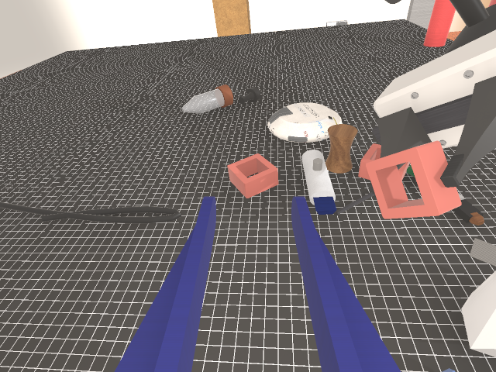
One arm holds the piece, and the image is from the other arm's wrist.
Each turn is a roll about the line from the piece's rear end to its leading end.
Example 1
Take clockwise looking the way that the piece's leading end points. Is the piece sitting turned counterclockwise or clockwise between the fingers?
clockwise
